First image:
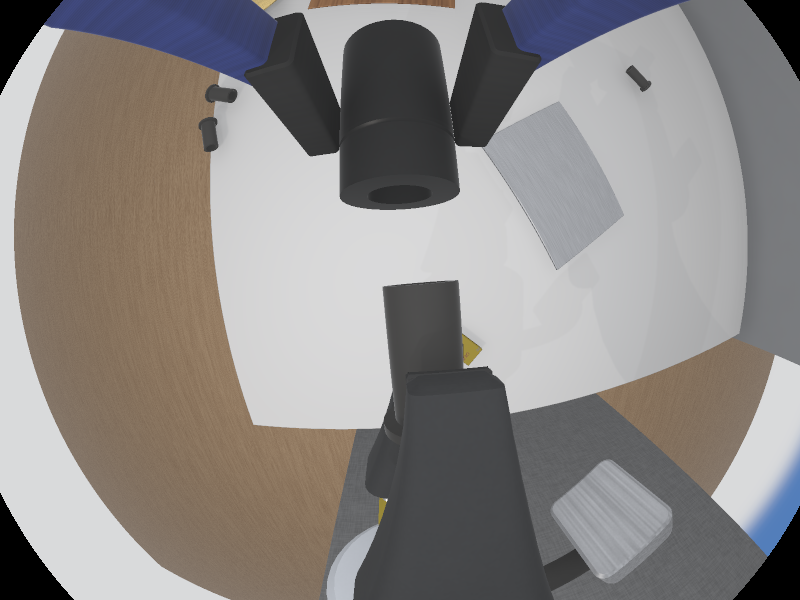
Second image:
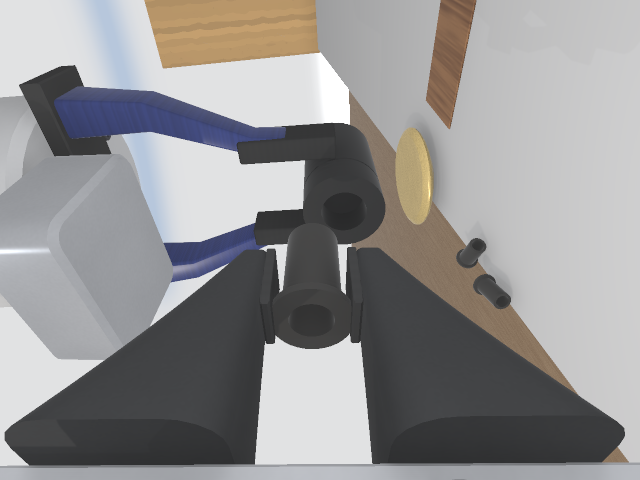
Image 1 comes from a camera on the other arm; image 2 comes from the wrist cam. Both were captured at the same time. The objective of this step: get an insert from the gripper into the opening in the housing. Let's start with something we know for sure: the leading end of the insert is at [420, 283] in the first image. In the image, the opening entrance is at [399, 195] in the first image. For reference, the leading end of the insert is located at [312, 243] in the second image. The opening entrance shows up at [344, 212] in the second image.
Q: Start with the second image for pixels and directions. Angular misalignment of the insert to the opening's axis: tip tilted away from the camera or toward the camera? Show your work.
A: If it were straight, the insert would be seen about 38° from end-on
It's seen about 36° from end-on
Its back end leans 38 - 36 = 2° toward the camera, so its tip points away from the camera
=> away
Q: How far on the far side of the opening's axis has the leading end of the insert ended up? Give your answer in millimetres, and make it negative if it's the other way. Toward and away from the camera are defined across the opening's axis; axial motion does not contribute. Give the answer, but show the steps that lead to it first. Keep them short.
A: The second image: tip at [312, 243], opening at [344, 212]
The first image: tip at [420, 283], opening at [399, 195]
Let g be the gap along the axis, d the offset away from the second image's camera, and s the offset to the right in the second image
s ≈ -9.7 mm
In the second image it looks 7.6 mm out along the axis: 0.55 g + 0.83 d + 0.06 s = 7.6
In the first image it looks 15.6 mm out along the axis: 0.96 g + 0.29 s = 15.6
Solving: g = 19.2 mm, d = -2.9 mm
=> -2.9
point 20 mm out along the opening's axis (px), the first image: [404, 286]
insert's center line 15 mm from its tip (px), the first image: [426, 364]
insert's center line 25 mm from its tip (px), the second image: [311, 310]
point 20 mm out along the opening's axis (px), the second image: [348, 252]
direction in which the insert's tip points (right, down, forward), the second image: [0.01, -0.56, 0.83]
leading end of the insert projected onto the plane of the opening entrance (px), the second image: [312, 206]
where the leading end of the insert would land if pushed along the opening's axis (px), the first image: [414, 180]
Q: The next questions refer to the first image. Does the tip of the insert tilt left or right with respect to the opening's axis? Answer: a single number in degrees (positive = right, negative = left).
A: -2
